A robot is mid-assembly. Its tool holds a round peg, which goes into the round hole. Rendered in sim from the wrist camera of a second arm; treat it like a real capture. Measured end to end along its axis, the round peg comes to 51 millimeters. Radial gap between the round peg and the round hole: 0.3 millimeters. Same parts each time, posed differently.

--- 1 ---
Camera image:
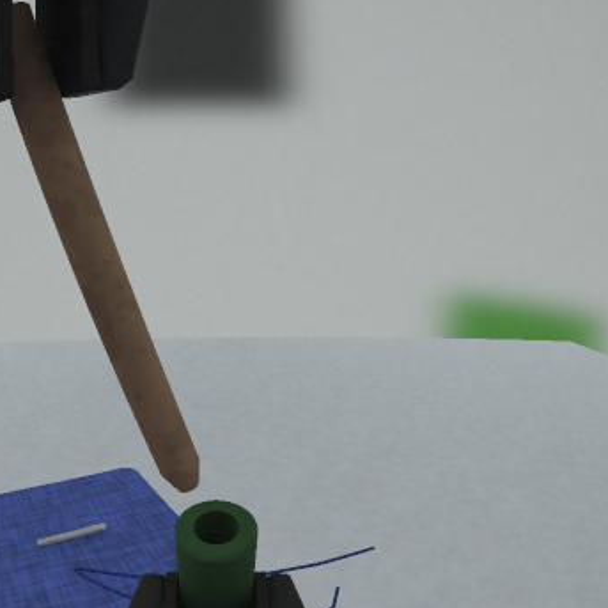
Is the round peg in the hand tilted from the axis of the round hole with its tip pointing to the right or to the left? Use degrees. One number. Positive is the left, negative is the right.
-18
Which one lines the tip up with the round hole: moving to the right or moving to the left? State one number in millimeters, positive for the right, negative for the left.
3.0
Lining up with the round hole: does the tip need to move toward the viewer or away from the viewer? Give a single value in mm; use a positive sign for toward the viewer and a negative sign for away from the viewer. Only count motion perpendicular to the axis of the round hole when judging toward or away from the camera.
2.0
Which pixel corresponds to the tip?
(188, 485)
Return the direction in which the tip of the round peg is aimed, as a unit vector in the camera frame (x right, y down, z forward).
[0.31, 0.87, 0.39]

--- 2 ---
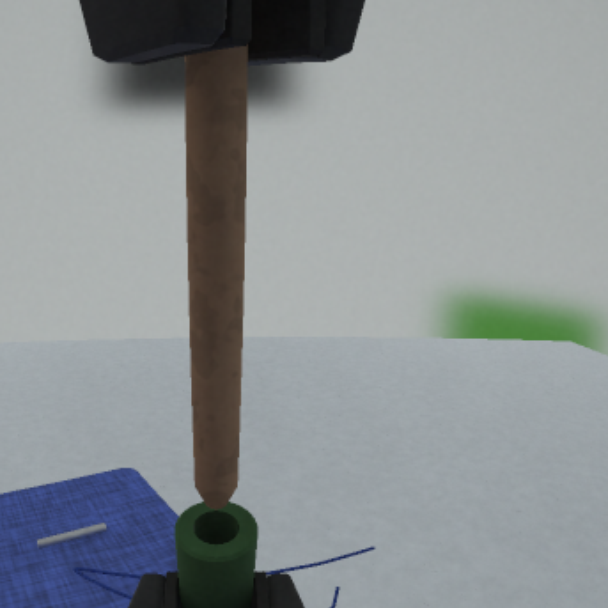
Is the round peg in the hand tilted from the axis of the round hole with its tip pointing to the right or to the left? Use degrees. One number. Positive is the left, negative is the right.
0
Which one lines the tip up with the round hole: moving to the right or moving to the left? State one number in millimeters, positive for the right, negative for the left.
0.0
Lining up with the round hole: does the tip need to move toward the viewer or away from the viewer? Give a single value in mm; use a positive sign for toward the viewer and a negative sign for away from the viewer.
0.0
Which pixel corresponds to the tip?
(216, 500)
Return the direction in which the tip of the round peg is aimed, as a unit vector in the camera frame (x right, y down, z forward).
[0.00, 0.85, 0.52]

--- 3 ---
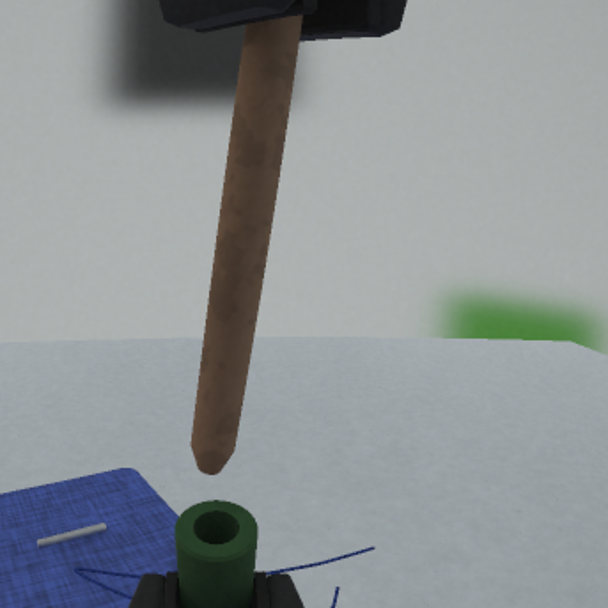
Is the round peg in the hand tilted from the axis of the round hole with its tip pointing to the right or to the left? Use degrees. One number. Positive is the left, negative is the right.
7
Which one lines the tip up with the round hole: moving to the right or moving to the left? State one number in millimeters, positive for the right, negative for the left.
0.7
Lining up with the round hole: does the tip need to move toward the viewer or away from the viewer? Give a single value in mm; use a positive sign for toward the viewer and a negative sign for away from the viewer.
1.0
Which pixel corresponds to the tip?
(209, 467)
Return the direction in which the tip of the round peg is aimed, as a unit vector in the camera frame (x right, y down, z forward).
[-0.13, 0.89, 0.43]

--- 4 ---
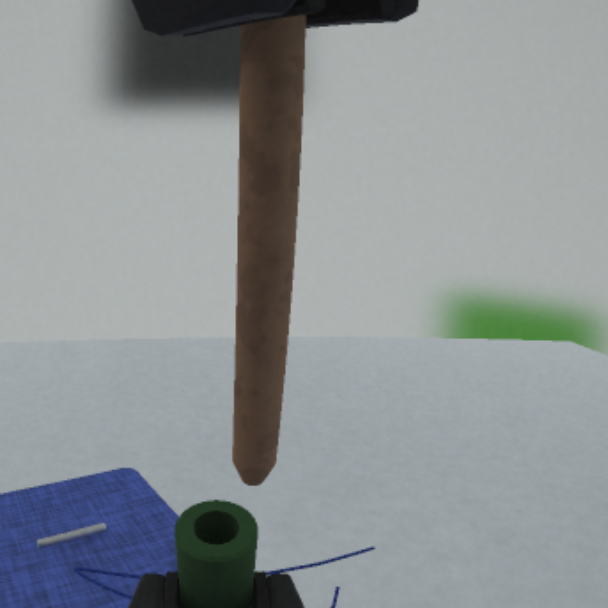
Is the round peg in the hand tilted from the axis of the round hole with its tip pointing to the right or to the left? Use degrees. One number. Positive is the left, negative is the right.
0
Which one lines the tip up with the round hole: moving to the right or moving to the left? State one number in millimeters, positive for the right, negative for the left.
-3.8
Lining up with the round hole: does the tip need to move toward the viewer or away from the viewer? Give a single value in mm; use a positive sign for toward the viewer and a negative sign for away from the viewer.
1.1
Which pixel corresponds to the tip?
(252, 477)
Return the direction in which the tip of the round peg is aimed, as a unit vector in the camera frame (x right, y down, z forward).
[0.00, 0.83, 0.56]

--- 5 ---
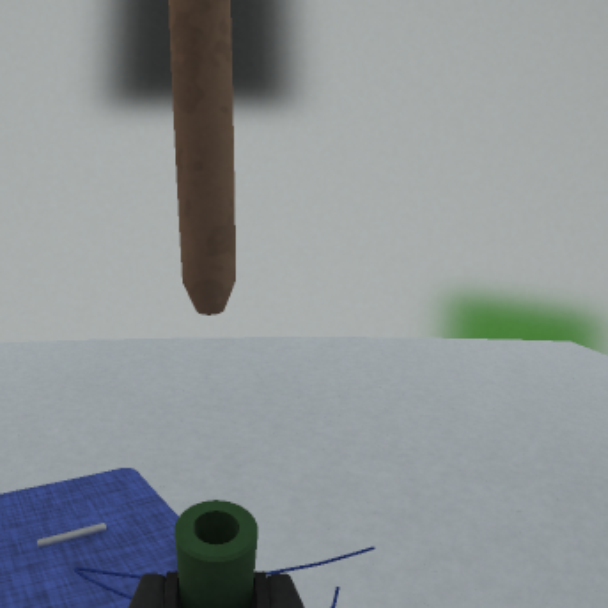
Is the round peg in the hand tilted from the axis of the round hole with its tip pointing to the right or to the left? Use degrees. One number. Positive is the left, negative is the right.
-2
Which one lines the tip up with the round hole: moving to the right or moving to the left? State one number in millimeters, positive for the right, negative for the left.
0.5
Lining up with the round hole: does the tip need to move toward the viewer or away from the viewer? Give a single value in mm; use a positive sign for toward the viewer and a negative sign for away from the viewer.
1.5
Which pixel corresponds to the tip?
(210, 309)
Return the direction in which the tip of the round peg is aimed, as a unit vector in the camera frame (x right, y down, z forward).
[0.03, 0.84, 0.53]

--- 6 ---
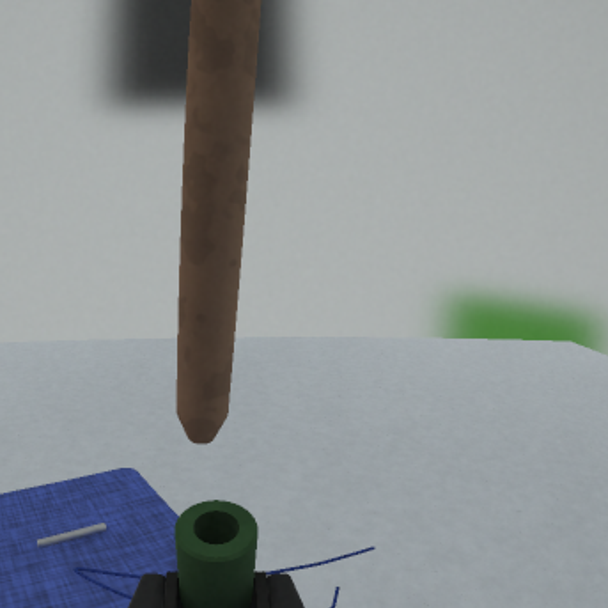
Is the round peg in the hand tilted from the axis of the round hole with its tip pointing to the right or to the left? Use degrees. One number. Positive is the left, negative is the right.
3
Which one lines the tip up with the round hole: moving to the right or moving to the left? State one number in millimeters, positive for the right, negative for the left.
1.4
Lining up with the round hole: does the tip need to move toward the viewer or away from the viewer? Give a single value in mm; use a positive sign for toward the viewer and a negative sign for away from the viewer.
-2.5
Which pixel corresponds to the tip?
(201, 435)
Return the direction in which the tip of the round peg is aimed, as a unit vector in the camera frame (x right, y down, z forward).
[-0.06, 0.84, 0.54]

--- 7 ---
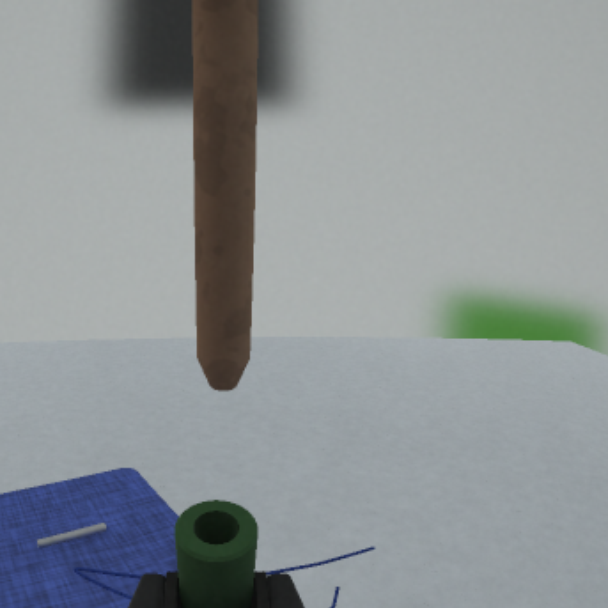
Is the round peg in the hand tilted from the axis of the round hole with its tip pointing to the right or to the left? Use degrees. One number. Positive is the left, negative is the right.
0
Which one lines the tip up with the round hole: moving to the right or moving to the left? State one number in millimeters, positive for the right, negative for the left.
-0.6
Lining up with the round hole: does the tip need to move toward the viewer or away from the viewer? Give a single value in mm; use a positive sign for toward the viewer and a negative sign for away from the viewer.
-1.0
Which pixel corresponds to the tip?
(223, 383)
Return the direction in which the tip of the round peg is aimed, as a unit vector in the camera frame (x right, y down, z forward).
[0.00, 0.85, 0.52]
